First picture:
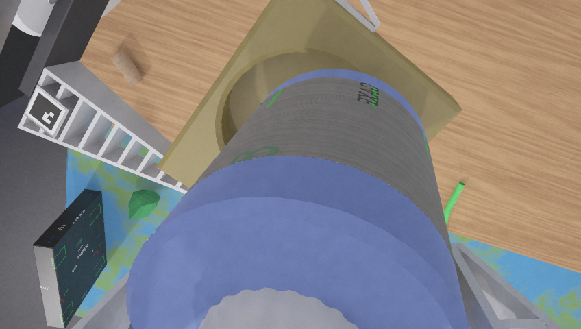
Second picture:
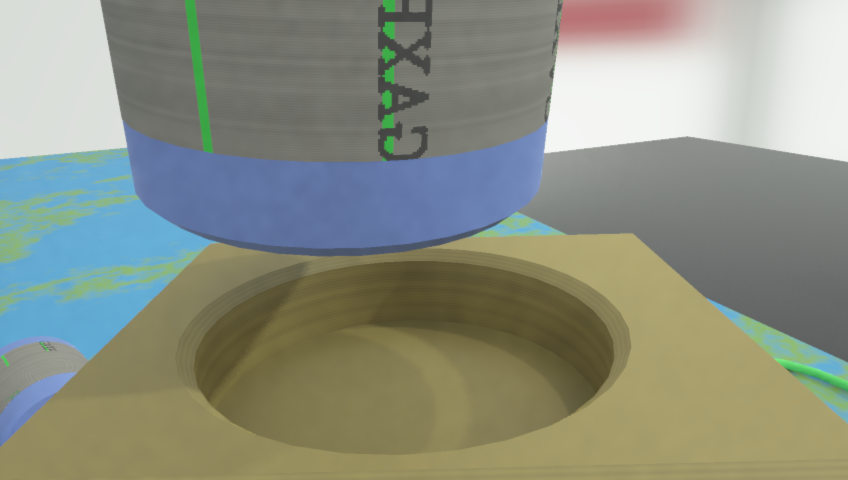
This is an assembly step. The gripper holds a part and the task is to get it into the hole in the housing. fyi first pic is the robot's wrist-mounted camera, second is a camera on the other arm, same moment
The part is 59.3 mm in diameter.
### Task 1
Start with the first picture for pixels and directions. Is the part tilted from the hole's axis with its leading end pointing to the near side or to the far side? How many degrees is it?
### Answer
Far side, 2 degrees
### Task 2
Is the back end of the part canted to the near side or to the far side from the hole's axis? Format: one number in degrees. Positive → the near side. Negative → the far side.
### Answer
2
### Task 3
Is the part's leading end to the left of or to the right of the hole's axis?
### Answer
Right
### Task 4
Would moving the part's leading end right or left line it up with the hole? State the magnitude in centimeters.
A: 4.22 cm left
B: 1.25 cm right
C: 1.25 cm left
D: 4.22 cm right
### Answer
C
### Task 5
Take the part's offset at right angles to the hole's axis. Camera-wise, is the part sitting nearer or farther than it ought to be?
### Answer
nearer
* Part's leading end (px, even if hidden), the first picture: (334, 156)
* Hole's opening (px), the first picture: (299, 134)
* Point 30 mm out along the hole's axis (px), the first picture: (295, 174)
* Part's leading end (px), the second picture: (345, 175)
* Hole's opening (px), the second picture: (405, 317)
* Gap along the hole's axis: 2.00 cm
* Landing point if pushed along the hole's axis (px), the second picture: (352, 295)
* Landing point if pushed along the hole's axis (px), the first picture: (333, 131)
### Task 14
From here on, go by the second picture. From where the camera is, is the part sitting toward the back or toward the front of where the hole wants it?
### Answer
back
